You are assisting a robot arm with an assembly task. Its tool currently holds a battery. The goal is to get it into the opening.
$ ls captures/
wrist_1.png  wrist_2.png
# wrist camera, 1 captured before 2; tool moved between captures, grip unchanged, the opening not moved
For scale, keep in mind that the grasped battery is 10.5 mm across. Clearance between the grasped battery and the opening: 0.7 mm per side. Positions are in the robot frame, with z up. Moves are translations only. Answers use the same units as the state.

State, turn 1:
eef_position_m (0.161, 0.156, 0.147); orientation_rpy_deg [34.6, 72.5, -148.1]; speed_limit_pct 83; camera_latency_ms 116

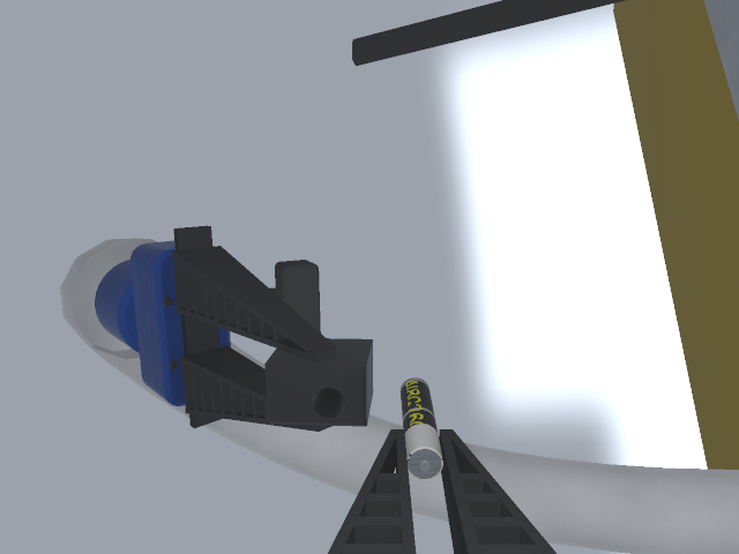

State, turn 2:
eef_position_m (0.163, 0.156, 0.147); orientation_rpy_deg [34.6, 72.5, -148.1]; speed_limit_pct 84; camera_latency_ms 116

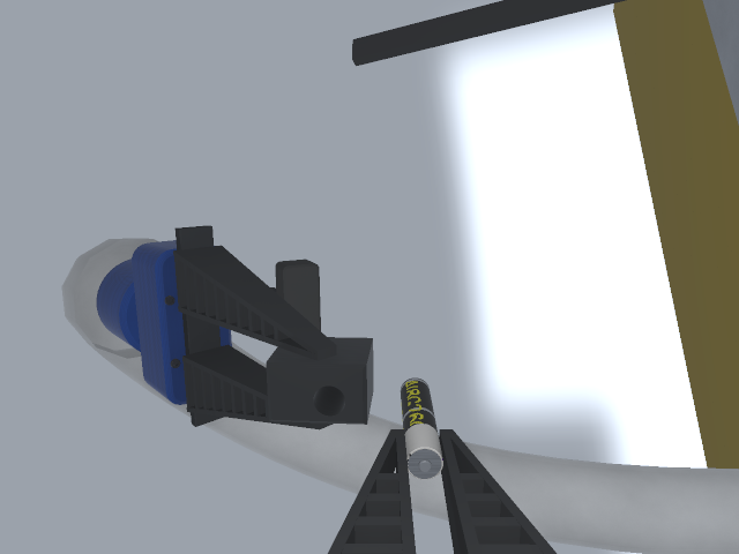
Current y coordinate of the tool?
0.156

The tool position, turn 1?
(0.161, 0.156, 0.147)
